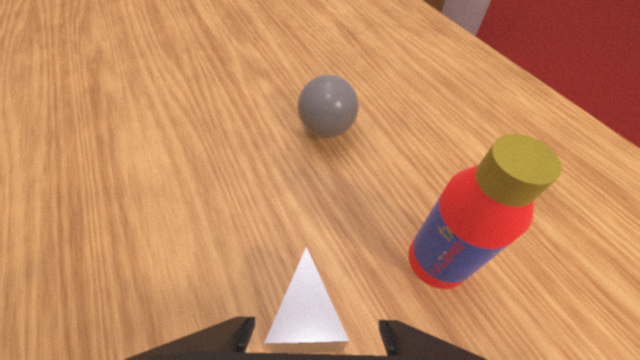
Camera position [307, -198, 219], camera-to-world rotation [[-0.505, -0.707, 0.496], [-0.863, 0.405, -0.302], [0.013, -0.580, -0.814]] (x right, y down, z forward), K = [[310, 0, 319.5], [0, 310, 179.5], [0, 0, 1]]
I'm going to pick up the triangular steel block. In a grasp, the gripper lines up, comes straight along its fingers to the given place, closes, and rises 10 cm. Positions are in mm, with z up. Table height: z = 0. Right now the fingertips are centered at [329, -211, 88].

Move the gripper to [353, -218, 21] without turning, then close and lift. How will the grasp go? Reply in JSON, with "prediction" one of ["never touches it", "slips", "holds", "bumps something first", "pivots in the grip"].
{"prediction": "holds"}
